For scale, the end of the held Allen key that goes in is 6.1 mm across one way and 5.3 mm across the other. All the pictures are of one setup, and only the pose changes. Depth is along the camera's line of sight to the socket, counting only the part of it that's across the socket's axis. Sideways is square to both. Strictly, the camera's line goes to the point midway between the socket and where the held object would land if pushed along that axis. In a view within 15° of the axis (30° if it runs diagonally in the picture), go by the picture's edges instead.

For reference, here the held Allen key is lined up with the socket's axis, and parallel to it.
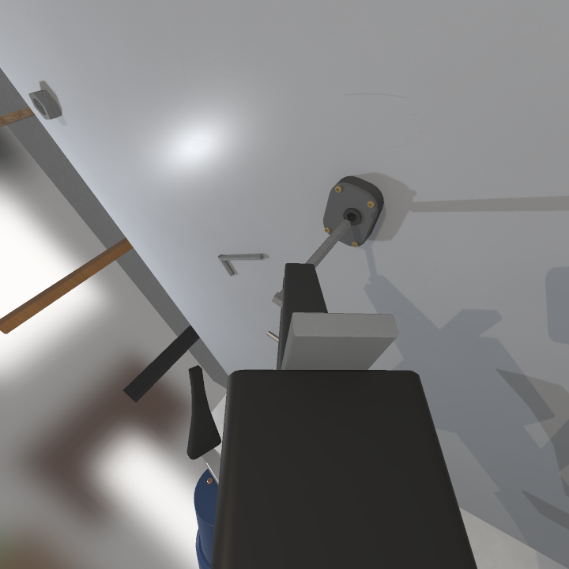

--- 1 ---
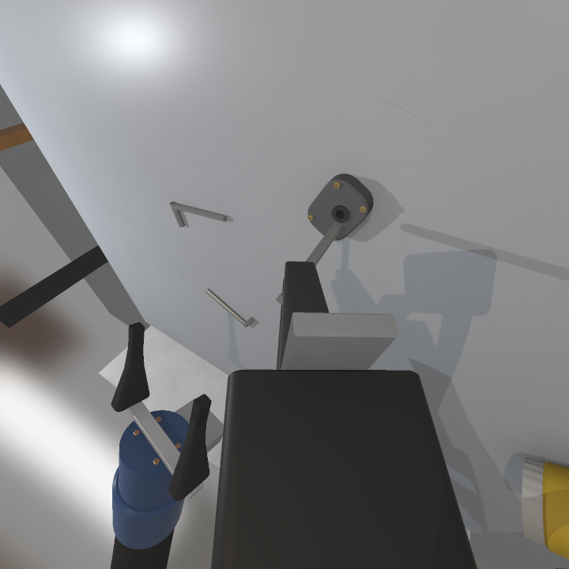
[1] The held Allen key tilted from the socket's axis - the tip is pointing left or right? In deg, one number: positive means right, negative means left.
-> -2.0

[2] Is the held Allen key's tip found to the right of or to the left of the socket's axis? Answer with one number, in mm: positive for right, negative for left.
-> 3

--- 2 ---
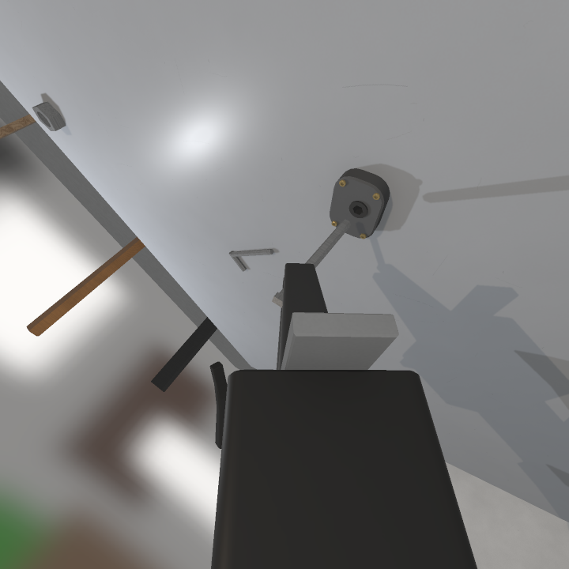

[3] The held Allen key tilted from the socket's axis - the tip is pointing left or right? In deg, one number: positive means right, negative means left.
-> 3.2

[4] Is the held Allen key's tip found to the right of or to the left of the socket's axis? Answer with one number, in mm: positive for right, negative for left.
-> -1

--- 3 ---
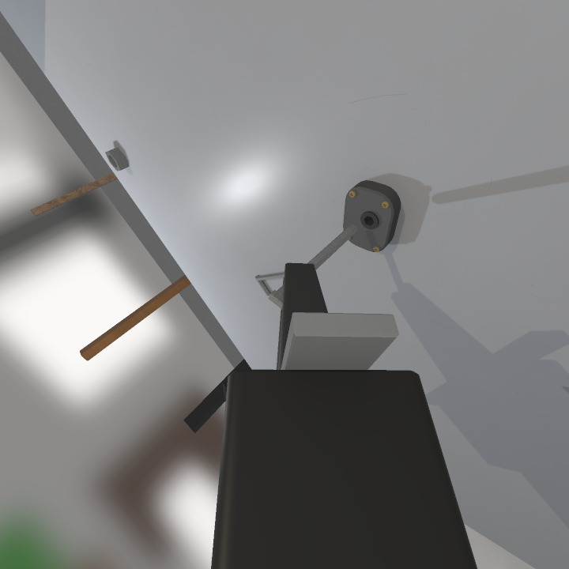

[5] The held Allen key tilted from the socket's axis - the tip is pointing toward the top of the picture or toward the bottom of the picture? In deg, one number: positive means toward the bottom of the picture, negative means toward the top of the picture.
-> 0.9

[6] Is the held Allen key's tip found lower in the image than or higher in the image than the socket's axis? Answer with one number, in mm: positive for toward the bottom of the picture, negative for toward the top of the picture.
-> -3

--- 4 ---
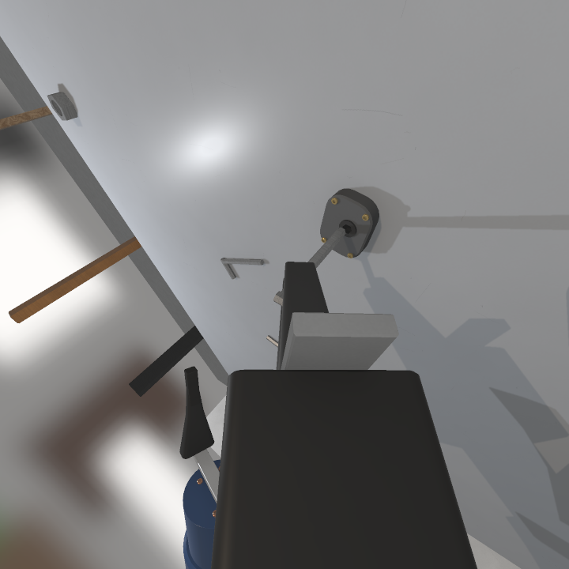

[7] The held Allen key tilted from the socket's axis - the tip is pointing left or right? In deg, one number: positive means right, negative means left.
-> -2.2

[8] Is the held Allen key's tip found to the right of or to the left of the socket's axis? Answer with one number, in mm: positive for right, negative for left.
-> -2

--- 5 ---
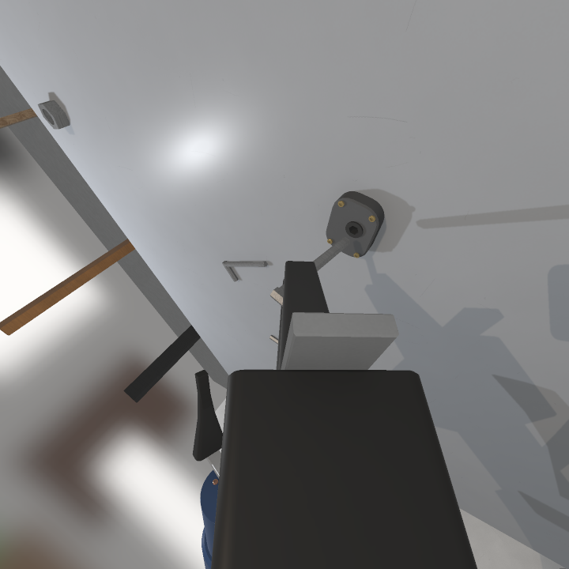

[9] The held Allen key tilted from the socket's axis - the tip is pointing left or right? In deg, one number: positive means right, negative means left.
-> 7.0
